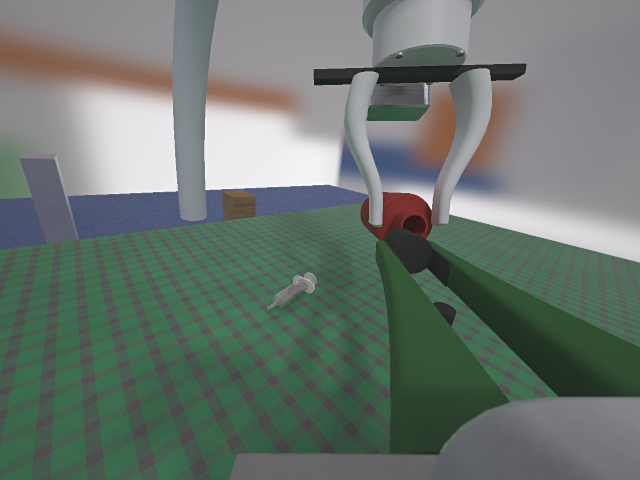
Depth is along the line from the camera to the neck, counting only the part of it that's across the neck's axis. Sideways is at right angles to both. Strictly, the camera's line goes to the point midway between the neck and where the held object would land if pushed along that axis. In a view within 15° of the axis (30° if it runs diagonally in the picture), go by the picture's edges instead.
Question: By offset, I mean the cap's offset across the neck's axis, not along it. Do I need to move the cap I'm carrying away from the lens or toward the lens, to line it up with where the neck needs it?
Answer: I need to move it away from the lens.
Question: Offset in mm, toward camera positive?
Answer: 2 mm
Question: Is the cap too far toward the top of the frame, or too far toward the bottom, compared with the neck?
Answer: Too far toward the bottom
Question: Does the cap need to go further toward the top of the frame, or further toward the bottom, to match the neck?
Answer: Further toward the top
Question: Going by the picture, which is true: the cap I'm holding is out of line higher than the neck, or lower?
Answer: lower
